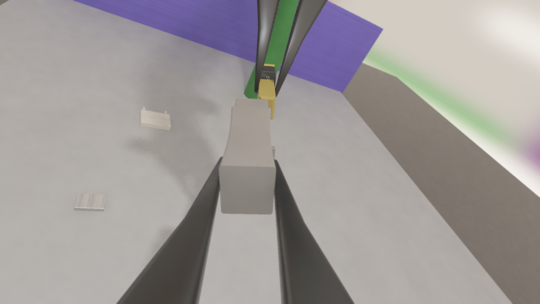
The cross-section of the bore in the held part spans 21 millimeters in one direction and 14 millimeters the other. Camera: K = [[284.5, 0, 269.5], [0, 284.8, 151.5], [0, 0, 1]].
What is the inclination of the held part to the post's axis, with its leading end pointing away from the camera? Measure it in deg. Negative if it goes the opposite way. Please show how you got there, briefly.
If it were straight, the held part would be seen about 25° from end-on
It's seen about 25° from end-on
Its back end leans 25 - 25 = 0°
=> 0
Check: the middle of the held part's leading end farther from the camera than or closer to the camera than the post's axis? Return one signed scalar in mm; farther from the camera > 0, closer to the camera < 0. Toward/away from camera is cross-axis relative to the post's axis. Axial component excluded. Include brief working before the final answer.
Leading end at (251,117), post at (266,108)
Gap along the axis ≈ 11.5 mm
Pushed straight on, it lands at (251,111)
Its miss has a component of 2.8 px farther from the camera
Scale that way ≈ 1.1 px/mm
Offset = 2.8 / 1.1 = 2.5 mm
=> 2.5
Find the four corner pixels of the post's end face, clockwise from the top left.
(261,98), (273,99), (271,118), (260,117)
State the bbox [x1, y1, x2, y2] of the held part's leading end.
[235, 97, 268, 135]
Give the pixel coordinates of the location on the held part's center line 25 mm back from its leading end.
(250,132)
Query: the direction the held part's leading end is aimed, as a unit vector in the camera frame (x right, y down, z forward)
[-0.03, -0.53, 0.84]
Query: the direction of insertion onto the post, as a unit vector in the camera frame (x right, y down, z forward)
[-0.03, -0.53, 0.84]
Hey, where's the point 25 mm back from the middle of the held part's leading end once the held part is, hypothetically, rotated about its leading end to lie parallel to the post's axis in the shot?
(250,132)
